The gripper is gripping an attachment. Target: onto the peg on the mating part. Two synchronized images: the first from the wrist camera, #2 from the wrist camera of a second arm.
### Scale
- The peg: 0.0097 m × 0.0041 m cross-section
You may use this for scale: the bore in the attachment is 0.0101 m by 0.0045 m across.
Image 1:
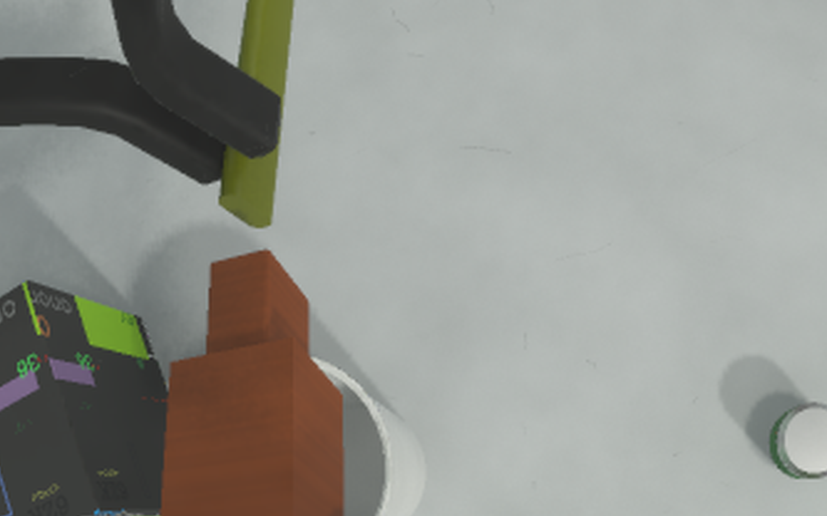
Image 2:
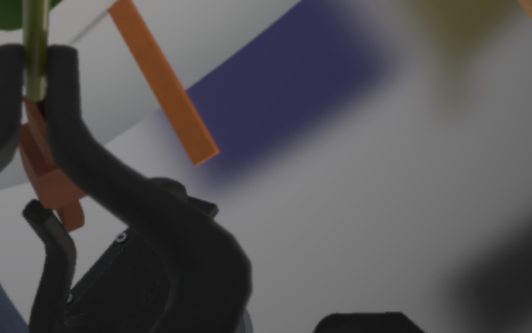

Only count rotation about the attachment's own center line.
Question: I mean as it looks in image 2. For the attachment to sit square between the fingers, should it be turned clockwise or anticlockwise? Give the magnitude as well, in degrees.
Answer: 25.4° anticlockwise
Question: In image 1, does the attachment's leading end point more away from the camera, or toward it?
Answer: away
